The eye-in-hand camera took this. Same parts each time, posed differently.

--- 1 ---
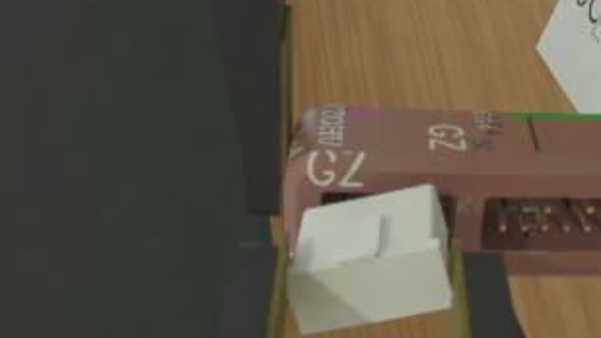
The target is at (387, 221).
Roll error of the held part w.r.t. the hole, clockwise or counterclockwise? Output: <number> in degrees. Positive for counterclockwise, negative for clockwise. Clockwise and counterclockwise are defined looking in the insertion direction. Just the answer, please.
18
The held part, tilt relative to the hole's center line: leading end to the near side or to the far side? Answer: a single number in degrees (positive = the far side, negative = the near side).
0
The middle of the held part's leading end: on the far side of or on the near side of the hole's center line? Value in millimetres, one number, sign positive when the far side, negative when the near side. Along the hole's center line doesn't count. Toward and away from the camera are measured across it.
-1
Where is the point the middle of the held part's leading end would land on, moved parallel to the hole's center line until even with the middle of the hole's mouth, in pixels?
(376, 215)
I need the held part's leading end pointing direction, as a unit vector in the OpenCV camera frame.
[0.06, -0.24, 0.97]

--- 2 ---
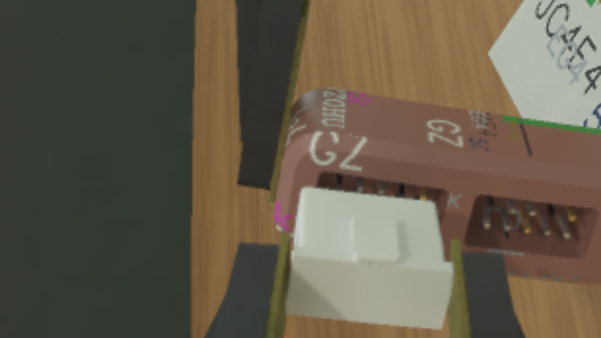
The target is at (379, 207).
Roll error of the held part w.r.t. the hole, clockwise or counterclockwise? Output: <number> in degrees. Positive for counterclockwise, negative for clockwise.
1
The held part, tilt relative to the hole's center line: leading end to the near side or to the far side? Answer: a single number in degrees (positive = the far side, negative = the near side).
-1
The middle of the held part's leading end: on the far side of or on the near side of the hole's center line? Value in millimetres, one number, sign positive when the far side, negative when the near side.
-2
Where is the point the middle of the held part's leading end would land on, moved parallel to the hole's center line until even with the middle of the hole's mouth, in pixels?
(364, 197)
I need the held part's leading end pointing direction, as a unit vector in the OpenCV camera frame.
[-0.04, -0.28, 0.96]

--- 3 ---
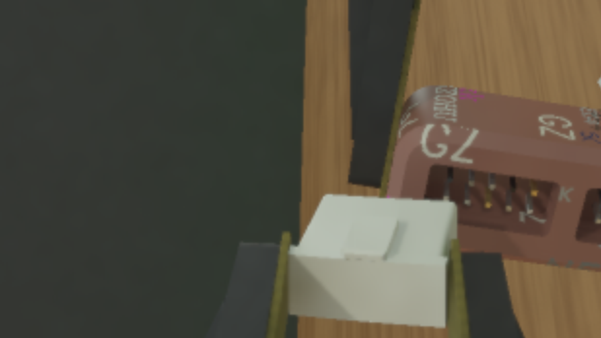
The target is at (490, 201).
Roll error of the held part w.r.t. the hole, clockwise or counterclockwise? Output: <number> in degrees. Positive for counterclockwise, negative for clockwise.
11
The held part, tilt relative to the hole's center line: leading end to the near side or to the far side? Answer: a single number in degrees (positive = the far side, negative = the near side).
-1
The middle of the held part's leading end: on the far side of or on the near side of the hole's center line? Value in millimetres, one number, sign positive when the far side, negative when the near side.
1
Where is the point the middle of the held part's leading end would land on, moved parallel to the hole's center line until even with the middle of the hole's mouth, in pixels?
(393, 202)
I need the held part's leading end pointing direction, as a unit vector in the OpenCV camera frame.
[0.20, -0.22, 0.96]

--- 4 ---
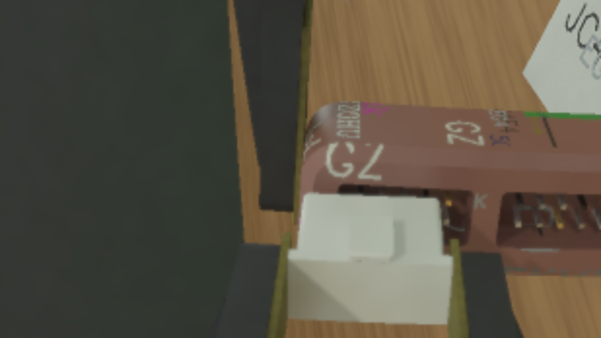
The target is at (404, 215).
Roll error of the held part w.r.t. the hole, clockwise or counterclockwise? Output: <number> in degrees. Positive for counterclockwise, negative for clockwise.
2
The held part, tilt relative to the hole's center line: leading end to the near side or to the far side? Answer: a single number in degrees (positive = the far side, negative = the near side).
-2
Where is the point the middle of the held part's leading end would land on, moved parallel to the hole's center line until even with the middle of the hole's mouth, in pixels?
(370, 217)
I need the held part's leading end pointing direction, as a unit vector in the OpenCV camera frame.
[0.01, -0.25, 0.97]

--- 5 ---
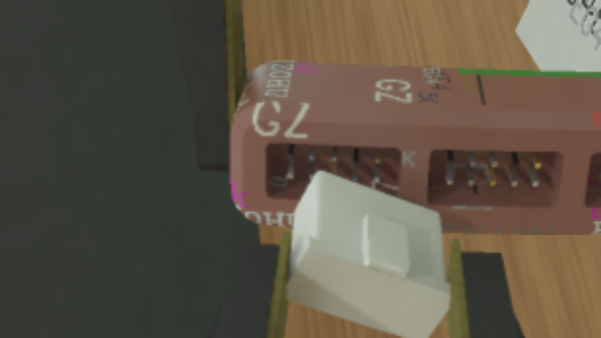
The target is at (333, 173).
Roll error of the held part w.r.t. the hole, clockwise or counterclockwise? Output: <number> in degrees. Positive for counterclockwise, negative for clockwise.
-23
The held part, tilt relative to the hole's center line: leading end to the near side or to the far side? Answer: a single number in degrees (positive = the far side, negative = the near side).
-7
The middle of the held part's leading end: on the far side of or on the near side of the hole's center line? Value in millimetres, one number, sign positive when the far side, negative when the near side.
3
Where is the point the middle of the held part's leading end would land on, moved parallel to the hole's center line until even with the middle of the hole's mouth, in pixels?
(367, 196)
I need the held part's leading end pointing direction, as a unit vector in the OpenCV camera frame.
[-0.01, -0.37, 0.93]

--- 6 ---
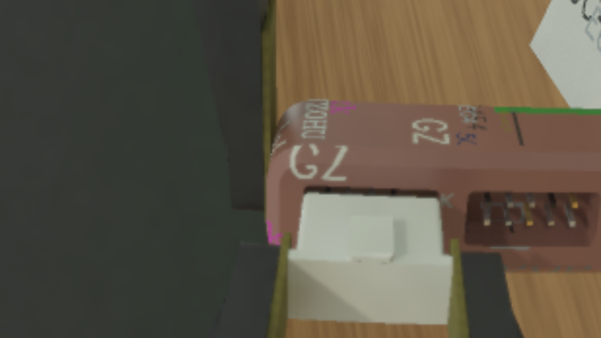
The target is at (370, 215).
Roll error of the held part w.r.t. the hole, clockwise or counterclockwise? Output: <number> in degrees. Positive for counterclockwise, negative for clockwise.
0
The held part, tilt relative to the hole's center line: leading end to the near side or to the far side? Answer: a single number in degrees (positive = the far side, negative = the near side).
0
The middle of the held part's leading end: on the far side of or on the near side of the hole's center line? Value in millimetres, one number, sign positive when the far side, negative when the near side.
0
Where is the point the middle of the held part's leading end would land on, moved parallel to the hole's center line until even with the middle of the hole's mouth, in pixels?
(370, 215)
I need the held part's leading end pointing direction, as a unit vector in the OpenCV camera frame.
[0.01, -0.25, 0.97]
